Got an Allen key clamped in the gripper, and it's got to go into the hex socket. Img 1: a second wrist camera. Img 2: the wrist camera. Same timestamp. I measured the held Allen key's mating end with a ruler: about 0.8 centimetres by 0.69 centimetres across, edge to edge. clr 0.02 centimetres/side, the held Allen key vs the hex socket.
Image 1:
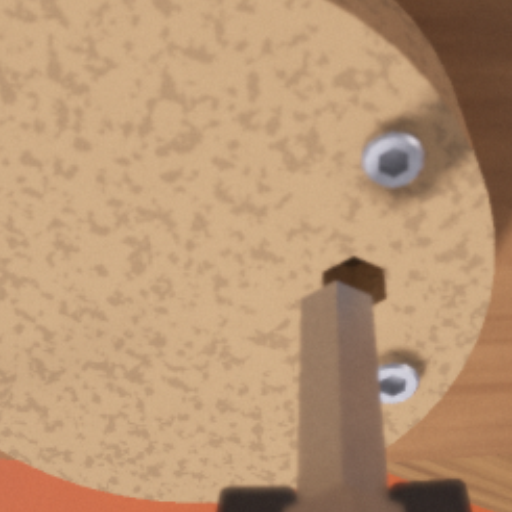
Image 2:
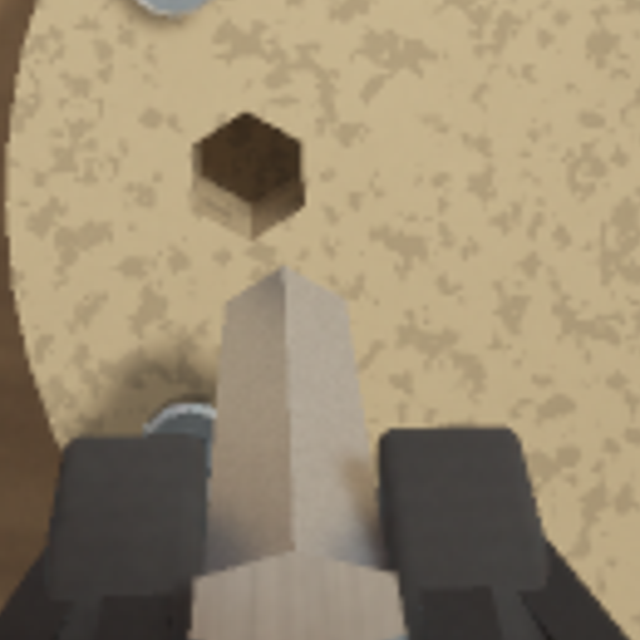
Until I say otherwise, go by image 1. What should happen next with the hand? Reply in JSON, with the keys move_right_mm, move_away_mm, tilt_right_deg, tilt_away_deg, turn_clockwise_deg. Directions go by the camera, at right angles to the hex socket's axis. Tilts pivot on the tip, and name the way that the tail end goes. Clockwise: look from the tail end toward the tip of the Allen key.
{"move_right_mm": 2.0, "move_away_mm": 6.1, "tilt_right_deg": 0, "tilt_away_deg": 0, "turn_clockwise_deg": 0}
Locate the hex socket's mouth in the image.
(354, 285)
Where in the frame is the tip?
(336, 310)
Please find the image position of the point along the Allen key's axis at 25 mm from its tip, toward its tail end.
(343, 500)
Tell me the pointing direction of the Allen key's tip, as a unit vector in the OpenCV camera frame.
[0.01, -0.38, 0.93]
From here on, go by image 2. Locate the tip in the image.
(286, 334)
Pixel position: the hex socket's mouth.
(248, 175)
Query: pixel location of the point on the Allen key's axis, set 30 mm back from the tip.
(296, 589)
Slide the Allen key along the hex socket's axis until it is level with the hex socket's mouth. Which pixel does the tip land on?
(283, 271)
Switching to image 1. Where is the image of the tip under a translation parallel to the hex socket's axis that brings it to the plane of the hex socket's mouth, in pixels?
(334, 242)
